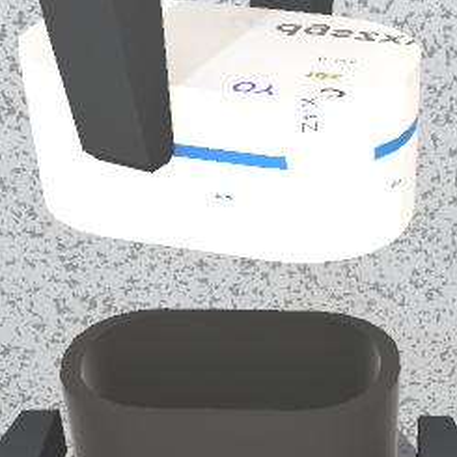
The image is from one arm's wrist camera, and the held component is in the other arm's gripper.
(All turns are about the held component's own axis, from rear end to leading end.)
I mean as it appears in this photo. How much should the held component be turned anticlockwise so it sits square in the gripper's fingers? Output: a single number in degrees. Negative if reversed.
-12
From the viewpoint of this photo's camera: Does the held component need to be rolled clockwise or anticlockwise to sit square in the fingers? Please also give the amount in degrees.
12 degrees clockwise
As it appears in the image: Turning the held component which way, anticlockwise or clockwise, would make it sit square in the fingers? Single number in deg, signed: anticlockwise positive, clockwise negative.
-12
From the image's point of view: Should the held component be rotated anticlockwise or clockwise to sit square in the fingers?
Clockwise
